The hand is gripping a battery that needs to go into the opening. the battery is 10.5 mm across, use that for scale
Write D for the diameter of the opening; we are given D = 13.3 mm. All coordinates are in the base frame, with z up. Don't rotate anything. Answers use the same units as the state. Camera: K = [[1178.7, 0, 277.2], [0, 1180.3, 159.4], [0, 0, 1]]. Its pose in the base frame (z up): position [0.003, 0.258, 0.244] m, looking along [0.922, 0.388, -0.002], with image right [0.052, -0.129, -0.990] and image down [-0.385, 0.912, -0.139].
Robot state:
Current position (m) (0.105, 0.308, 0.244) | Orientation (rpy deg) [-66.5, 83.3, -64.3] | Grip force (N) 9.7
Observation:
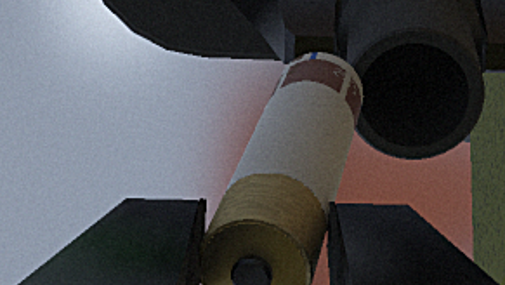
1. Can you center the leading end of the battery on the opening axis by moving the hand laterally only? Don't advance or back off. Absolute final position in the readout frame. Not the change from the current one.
(0.105, 0.307, 0.233)
